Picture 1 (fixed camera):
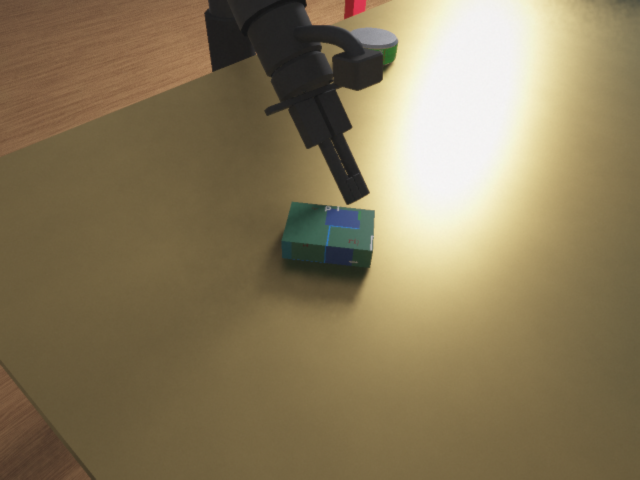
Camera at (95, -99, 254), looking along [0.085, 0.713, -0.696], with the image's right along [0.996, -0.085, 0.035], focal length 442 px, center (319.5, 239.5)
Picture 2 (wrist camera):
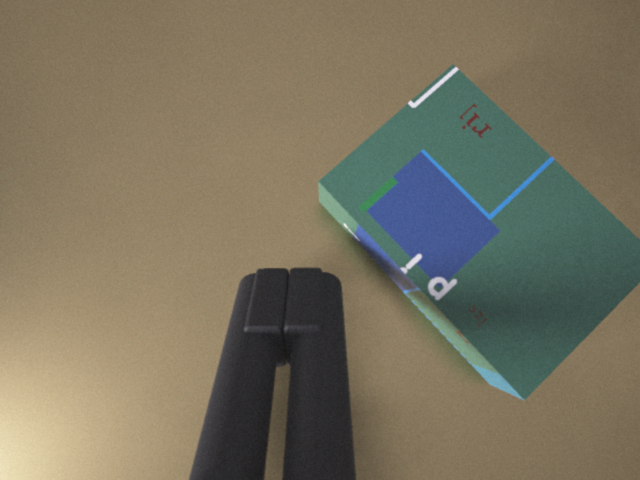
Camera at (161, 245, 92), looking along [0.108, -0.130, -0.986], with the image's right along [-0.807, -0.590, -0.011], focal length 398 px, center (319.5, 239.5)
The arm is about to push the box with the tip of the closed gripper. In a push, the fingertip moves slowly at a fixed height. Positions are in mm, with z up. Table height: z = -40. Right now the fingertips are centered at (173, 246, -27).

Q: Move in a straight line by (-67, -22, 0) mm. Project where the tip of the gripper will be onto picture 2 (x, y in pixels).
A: (521, 361)

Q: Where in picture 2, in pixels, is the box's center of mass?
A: (471, 227)

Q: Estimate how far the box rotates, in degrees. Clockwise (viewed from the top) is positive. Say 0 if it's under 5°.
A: -20

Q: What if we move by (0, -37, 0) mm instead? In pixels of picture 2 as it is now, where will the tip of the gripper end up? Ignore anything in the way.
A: (361, 191)

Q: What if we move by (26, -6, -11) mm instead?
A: (240, 228)

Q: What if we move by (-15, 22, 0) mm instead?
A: (286, 378)

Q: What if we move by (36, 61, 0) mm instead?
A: (62, 385)

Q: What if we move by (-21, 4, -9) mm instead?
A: (338, 338)
